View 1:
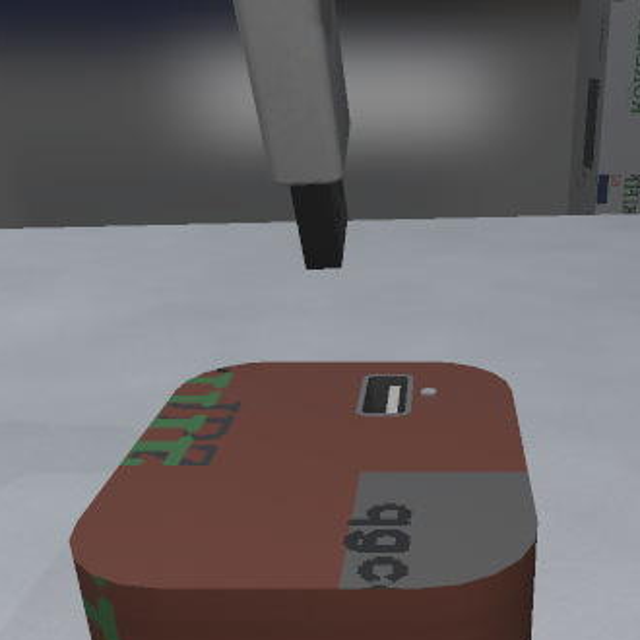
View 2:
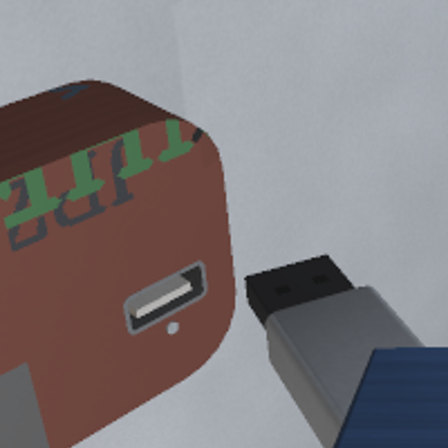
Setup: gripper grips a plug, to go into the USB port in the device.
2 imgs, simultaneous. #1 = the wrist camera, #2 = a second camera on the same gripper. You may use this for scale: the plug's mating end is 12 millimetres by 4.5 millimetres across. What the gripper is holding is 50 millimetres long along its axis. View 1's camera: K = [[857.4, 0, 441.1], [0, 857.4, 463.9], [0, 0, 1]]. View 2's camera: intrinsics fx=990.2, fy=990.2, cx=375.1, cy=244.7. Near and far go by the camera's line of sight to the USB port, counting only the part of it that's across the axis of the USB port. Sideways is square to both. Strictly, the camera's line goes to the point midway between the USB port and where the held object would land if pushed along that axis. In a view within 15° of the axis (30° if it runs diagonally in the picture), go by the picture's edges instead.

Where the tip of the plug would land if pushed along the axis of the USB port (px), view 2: [207, 231]

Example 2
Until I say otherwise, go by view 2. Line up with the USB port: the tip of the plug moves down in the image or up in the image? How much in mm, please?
Down, 11 mm

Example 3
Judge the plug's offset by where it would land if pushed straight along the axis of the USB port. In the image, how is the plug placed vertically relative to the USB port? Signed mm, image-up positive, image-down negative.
+11 mm

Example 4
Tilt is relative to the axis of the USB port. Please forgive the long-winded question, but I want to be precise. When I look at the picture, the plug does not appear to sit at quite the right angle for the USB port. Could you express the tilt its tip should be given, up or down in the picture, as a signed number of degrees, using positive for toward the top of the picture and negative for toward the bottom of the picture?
-14°
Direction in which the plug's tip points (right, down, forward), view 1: [0.05, 0.67, 0.74]
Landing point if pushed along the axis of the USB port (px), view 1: [335, 371]
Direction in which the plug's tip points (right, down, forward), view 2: [-0.43, -0.45, 0.78]
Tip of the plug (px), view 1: [327, 242]
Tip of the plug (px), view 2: [287, 278]
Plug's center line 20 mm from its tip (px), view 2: [347, 358]

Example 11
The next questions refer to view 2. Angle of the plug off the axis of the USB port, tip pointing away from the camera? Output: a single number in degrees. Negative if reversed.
16

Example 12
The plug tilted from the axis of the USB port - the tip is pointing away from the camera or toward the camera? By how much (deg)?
Away, 16°
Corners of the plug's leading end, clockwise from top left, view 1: [314, 217], [348, 216], [342, 269], [305, 271]
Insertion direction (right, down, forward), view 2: [-0.72, -0.37, 0.58]
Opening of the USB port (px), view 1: [386, 393]
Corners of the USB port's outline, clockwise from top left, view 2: [127, 301], [200, 263], [203, 293], [132, 331]
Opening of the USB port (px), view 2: [166, 297]
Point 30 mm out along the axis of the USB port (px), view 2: [309, 392]
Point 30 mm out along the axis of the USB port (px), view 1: [378, 144]

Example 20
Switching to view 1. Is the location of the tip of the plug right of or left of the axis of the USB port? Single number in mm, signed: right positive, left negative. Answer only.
-7

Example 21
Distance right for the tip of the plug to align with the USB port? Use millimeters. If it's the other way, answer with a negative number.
7

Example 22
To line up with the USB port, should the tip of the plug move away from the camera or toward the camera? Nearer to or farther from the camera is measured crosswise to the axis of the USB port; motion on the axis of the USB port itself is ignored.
Toward

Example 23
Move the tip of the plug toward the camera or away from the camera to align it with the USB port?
Toward
